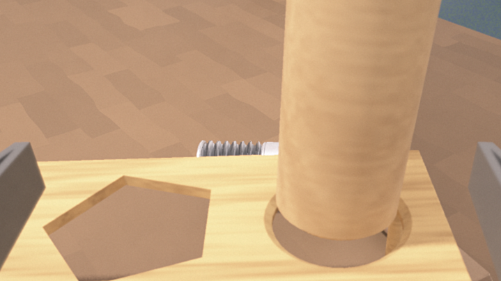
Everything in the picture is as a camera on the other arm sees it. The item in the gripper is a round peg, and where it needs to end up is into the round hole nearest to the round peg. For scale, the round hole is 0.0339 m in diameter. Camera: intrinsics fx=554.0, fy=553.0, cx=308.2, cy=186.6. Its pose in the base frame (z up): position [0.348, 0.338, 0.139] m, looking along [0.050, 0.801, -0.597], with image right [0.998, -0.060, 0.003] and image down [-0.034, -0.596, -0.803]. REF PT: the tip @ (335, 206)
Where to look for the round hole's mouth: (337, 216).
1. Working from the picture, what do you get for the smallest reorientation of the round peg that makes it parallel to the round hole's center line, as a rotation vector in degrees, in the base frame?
[2, -4, 0]
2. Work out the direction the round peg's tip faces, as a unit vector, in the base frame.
[-0.08, -0.03, -1.00]
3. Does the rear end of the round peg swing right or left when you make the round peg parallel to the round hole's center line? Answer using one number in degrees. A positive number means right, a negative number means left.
-4.1
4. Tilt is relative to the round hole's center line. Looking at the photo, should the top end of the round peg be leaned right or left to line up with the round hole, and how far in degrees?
Left, 4.1°
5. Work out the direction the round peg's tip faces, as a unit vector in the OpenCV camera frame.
[-0.08, 0.82, 0.57]
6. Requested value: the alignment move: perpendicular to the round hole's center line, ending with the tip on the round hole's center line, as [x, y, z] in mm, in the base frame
[0.5, -1.3, 0.0]
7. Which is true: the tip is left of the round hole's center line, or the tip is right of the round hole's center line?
Left
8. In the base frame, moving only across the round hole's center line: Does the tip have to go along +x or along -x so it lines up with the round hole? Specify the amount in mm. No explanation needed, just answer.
+x, 0.5 mm
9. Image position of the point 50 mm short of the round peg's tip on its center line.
(361, 11)
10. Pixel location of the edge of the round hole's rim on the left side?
(272, 213)
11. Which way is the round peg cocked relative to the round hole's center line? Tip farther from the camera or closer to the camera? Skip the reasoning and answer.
Closer
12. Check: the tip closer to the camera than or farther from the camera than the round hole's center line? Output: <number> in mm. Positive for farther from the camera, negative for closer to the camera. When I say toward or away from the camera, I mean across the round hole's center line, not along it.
+1.2
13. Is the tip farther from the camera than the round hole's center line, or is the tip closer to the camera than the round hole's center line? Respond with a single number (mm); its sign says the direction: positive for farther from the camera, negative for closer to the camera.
+1.2
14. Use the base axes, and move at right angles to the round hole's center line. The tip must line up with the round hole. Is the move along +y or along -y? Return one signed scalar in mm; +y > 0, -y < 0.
-1.3
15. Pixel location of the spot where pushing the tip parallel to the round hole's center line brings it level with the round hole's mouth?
(335, 213)
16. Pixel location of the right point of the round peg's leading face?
(387, 211)
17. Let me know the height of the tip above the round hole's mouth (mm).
2.1 mm
